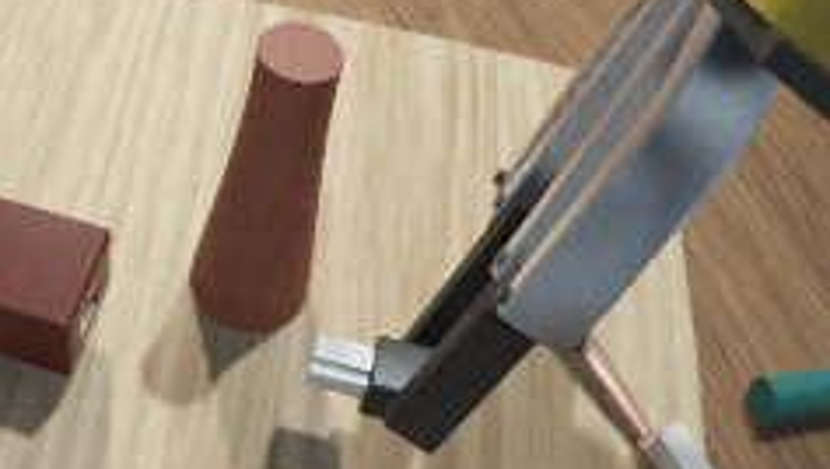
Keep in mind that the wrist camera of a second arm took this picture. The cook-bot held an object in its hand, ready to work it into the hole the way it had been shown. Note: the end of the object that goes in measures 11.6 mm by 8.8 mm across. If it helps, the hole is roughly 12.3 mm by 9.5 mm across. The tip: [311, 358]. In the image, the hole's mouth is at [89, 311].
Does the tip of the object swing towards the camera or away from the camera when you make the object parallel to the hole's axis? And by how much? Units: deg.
away, 1 degree
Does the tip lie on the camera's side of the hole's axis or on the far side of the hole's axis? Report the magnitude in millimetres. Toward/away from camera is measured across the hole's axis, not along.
Hard to tell from this view: somewhere between 14.0 mm to the camera's side and 8.0 mm to the far side. A closer look or another angle would help.
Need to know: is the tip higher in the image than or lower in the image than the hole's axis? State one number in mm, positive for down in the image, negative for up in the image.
-5.2
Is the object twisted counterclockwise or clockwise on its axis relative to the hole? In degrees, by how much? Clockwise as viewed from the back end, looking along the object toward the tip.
Hard to tell from this view: probably between 4 degrees clockwise and 31 degrees counterclockwise. A closer look or another angle would help.
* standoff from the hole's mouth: 58.6 mm
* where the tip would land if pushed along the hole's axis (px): [91, 290]
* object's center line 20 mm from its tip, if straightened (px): [386, 382]
